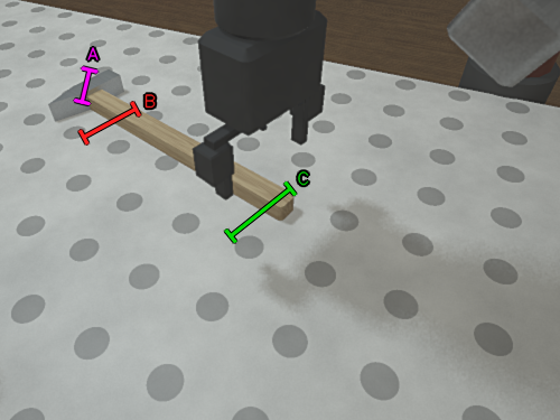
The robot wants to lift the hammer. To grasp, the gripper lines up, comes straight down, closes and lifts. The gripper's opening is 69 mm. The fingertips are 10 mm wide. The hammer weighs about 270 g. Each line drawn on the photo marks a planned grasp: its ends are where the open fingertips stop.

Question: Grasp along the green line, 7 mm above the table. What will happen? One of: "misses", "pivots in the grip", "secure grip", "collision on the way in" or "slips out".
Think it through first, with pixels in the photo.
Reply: Open fingertips: (230, 236) and (290, 188)
Way in: clear.
The fingers overlap it by 8 mm from their tips.
Width at the pads: 18 mm
Once gripped, the pads press on it head-on.
Weight: about 270 g
Center of mass: (104, 100), 229 mm horizontally from the middle of where it's gripped
That's more twist than the pads can resist.
Answer: pivots in the grip
